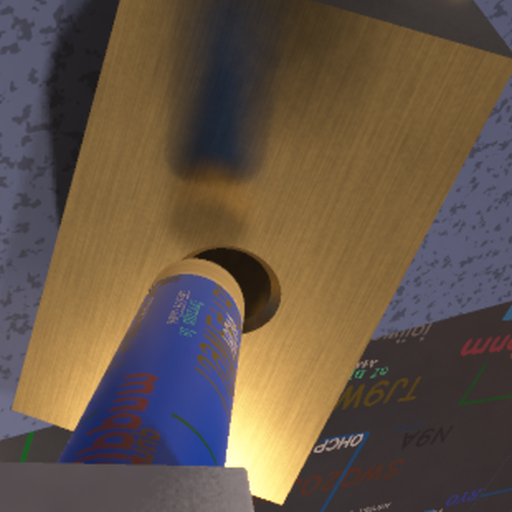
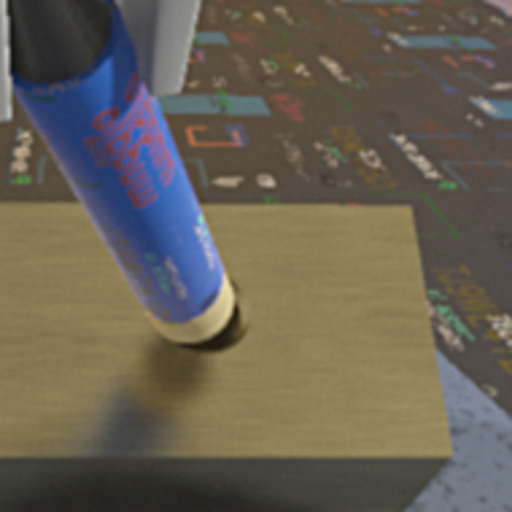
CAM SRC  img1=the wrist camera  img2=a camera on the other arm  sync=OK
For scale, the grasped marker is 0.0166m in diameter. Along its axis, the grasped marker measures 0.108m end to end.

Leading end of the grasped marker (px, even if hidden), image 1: (196, 303)
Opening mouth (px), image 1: (224, 291)
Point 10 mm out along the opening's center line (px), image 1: (221, 325)
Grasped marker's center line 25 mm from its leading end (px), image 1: (179, 357)
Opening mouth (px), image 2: (202, 311)
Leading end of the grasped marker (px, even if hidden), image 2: (192, 305)
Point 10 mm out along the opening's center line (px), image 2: (208, 285)
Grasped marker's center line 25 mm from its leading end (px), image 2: (162, 246)
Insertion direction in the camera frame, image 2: [-0.03, 0.40, 0.91]
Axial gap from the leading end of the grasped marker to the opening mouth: 11.3 mm
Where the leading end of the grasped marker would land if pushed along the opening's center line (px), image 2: (185, 335)
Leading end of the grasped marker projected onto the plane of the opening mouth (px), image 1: (201, 266)
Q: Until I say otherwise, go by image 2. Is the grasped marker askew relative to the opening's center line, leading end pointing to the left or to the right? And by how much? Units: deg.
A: Right, 16.7°
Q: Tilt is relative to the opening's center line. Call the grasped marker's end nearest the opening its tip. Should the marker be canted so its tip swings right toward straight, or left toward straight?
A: Left
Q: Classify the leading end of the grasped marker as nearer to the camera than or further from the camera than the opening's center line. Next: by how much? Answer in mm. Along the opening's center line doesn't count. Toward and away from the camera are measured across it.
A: Nearer, 6.4 mm
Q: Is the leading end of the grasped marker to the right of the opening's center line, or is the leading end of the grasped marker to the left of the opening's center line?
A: Left
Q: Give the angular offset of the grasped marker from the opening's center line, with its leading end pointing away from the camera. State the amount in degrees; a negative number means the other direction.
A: 11.0
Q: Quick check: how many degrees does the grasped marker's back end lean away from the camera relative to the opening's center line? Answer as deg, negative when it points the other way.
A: -11.0
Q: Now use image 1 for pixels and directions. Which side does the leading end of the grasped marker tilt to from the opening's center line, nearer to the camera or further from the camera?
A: Further
